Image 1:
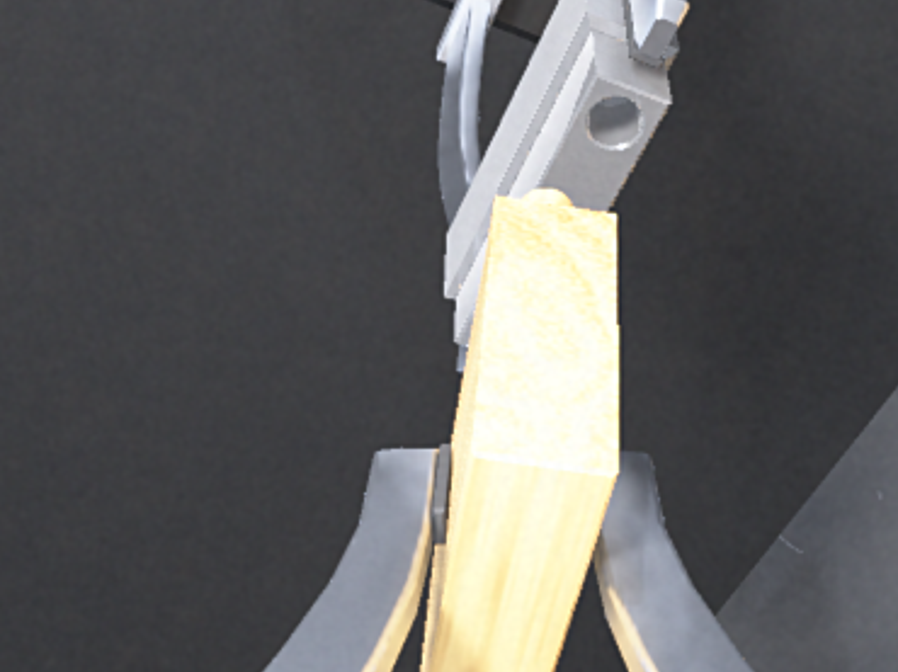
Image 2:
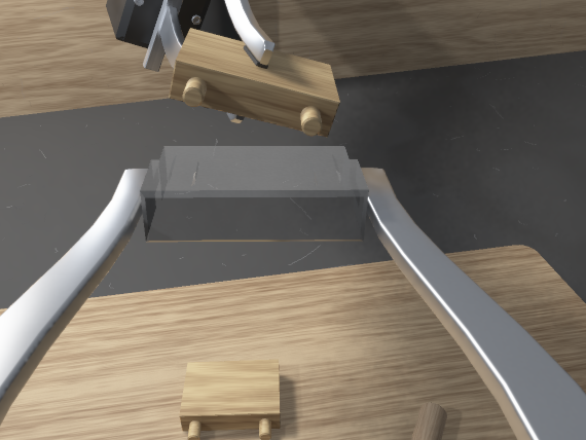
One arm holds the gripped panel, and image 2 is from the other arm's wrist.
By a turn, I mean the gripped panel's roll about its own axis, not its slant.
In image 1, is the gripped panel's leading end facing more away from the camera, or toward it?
Away

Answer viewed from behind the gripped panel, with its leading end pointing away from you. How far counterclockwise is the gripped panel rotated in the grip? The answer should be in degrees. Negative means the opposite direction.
-9
